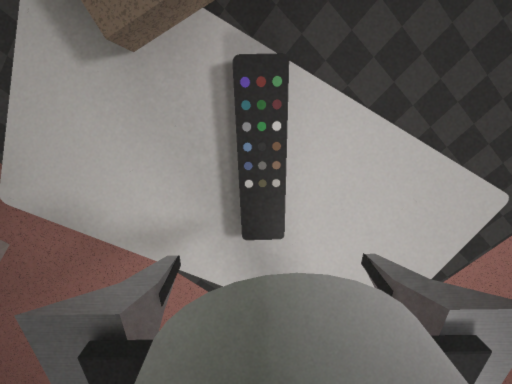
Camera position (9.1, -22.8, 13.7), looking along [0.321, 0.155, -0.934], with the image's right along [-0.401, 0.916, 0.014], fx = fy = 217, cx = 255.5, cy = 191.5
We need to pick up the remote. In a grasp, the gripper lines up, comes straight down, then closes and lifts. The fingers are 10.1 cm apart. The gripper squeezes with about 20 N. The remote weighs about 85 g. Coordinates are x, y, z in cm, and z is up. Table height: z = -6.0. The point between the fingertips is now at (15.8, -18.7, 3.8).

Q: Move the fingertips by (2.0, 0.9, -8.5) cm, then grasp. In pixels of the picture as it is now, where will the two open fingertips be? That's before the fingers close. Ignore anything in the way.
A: (211, 221) and (316, 220)

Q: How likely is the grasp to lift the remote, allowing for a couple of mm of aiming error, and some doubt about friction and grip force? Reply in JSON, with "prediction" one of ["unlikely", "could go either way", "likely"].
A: {"prediction": "likely"}
